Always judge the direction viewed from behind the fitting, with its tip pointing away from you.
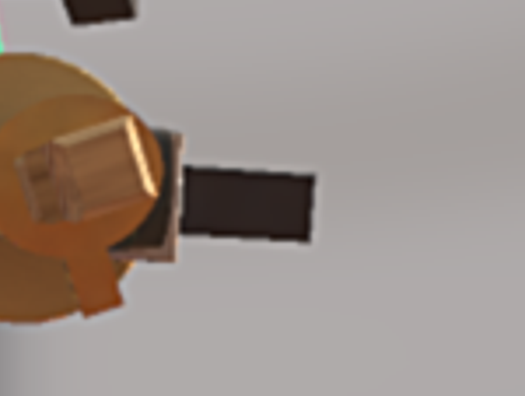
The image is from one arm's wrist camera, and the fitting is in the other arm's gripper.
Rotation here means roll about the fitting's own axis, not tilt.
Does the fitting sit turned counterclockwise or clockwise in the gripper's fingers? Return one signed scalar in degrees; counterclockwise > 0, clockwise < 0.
-21.4
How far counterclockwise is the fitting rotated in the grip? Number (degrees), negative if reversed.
-21.4
